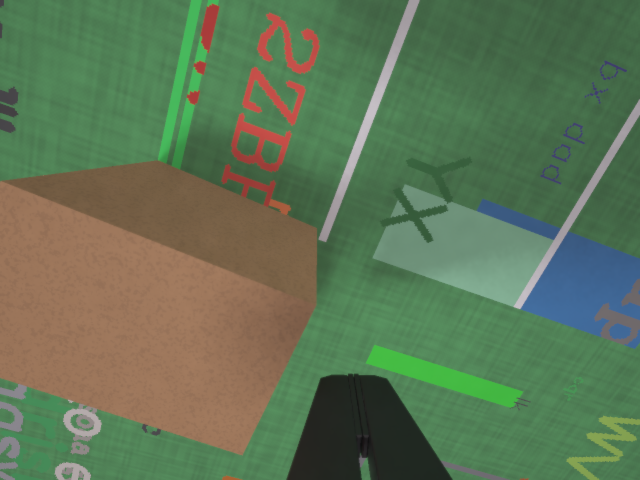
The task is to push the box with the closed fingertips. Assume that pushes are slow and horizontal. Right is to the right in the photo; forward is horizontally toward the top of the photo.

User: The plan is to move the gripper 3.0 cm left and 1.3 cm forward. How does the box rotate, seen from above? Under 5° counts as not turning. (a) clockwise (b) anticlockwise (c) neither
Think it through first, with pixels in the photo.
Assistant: The push goes from [352, 382] to [235, 341].
In the photo, it goes mostly left.
The center of mass is at [192, 279]. Projected to the push's height, it's at [160, 314].
The push's line passes through the center of mass.
Pushing left, through the center of mass, slides it with almost no turn.
Answer: c
